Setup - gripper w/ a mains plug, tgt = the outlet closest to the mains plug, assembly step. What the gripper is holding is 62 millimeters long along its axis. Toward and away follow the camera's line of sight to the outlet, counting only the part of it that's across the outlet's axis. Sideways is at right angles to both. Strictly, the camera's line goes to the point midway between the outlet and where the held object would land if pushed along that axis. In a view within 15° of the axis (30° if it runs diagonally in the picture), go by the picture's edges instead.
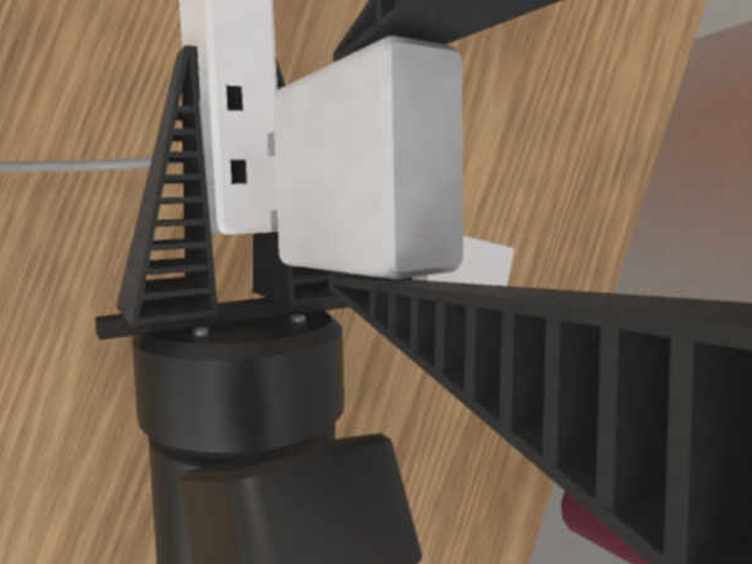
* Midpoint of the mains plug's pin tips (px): x=274, y=183
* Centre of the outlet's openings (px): x=236, y=135
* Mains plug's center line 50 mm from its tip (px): x=386, y=166
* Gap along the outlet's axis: 9.0 mm
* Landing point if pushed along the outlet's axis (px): x=262, y=185
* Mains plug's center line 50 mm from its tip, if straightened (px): x=372, y=160
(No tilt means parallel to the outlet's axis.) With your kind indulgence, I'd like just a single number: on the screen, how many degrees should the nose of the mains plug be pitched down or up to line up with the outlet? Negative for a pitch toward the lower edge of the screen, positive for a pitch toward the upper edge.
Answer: -2°
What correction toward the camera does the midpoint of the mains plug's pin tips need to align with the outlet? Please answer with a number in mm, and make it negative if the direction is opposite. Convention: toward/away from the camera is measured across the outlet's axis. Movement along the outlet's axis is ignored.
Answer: 2.5
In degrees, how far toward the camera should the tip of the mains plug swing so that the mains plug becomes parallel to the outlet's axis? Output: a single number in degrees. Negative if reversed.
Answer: -3
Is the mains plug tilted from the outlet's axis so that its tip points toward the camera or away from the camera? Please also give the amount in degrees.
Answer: Toward, 3°
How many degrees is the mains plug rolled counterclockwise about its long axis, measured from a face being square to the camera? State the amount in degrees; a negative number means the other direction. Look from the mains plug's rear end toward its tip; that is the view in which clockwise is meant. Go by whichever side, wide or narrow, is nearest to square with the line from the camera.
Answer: -7
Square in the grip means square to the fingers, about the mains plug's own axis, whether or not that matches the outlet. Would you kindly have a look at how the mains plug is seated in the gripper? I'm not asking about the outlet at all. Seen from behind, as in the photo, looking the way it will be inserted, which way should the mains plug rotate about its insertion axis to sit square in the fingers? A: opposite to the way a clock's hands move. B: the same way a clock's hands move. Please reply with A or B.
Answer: B
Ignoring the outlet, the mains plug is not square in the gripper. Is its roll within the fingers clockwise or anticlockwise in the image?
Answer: Anticlockwise
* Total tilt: 4°
